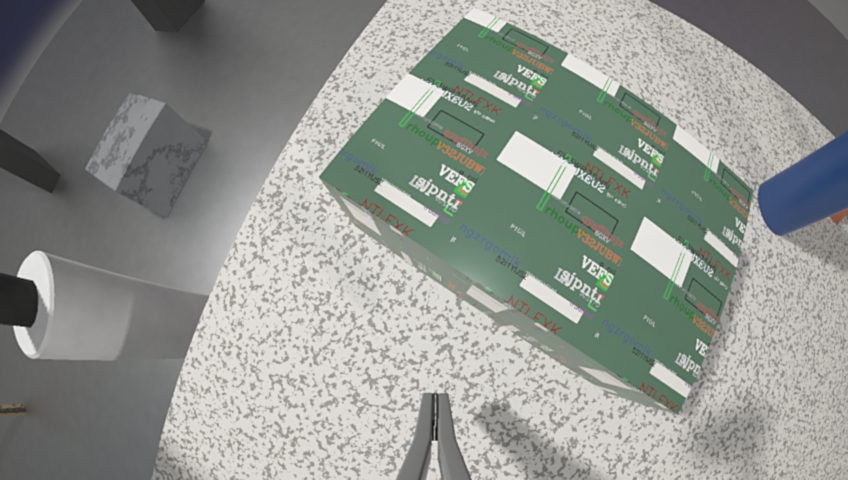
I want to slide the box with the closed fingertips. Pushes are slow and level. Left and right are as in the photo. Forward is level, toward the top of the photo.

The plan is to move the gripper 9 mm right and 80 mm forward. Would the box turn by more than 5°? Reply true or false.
true
